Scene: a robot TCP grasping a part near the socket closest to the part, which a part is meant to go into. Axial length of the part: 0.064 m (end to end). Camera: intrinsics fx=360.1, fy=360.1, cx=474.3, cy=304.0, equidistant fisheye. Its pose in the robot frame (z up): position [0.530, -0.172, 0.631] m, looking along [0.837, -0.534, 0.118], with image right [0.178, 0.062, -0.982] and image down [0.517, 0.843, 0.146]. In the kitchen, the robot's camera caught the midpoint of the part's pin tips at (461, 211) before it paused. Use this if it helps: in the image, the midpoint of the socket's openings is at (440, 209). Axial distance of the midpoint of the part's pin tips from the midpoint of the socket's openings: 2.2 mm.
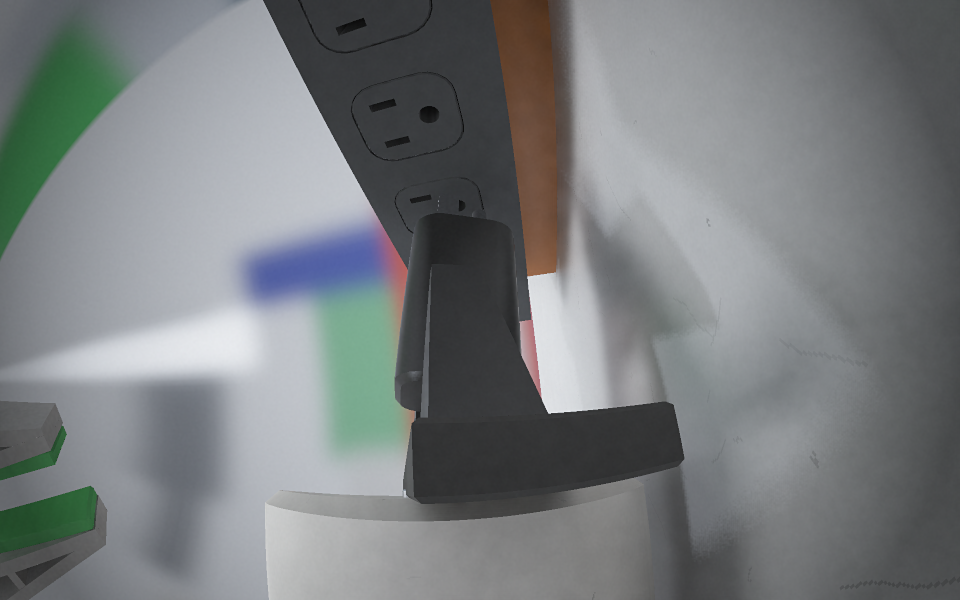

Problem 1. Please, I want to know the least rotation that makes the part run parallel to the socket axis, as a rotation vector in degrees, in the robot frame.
[-4, 0, -3]
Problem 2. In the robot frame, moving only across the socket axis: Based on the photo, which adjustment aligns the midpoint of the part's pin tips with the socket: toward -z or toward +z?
+z
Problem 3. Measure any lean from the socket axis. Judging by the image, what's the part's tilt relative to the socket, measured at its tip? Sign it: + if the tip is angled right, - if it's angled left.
4°
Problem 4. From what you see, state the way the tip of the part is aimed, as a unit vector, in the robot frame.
[0.00, -1.00, -0.07]
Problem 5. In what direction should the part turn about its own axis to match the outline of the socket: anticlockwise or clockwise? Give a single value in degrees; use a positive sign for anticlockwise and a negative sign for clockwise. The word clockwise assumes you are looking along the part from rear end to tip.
21
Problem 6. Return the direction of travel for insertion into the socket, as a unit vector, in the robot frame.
[-0.05, -1.00, 0.00]
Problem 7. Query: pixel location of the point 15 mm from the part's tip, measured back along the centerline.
(460, 244)
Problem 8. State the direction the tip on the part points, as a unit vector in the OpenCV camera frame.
[0.01, -0.85, 0.52]
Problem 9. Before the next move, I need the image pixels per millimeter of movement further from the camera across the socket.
2.1
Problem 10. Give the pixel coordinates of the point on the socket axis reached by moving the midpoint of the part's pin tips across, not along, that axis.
(440, 213)
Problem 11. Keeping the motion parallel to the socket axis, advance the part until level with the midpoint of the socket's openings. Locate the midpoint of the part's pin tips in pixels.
(461, 206)
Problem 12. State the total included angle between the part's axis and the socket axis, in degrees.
5
